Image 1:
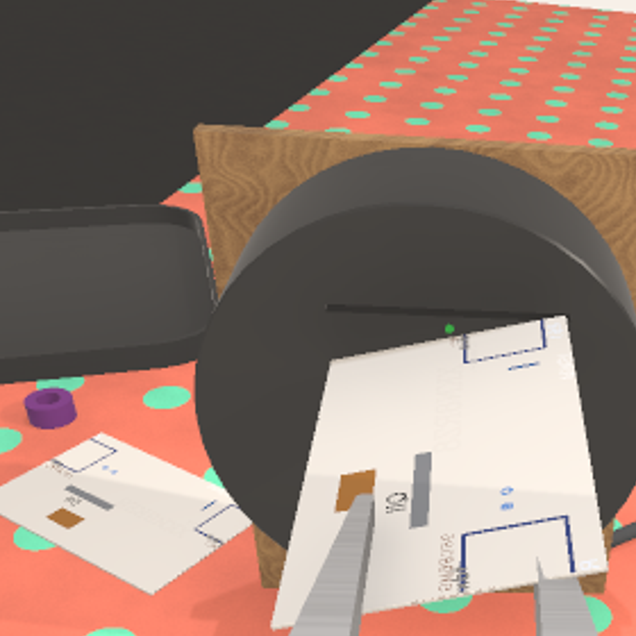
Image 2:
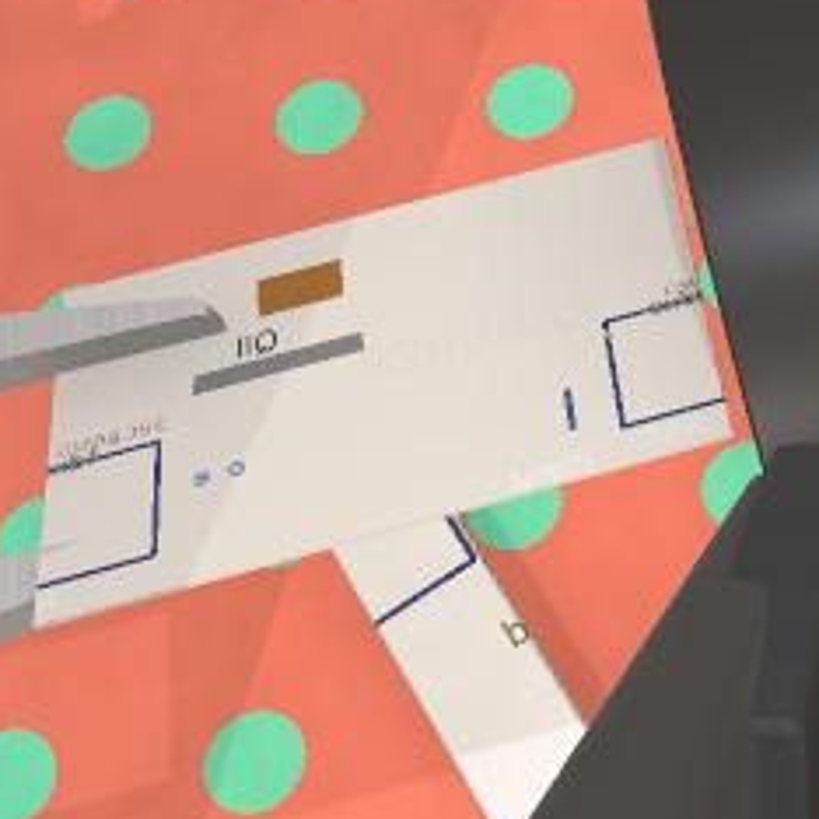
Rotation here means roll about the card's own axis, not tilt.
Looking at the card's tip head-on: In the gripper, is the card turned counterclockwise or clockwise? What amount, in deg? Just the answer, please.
Clockwise, 14°
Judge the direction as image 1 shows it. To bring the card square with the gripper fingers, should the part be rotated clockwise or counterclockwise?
Clockwise
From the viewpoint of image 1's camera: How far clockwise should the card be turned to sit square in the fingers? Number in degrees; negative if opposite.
14
